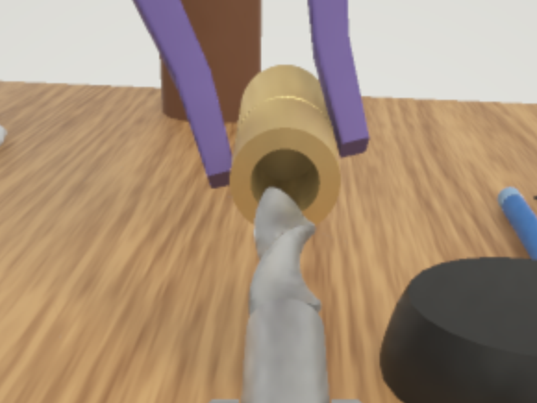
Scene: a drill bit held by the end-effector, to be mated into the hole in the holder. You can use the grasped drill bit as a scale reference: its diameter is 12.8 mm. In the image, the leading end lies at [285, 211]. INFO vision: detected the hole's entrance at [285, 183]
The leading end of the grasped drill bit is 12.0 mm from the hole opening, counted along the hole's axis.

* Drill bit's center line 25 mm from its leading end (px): [285, 263]
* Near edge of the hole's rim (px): [285, 148]
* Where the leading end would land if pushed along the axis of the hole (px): [285, 190]

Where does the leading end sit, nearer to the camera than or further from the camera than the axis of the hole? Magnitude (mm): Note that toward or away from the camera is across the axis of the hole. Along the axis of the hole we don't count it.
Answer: 1.7 mm further

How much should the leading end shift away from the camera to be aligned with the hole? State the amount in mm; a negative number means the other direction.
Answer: -1.7

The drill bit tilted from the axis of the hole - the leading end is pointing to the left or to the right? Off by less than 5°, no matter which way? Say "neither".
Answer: neither
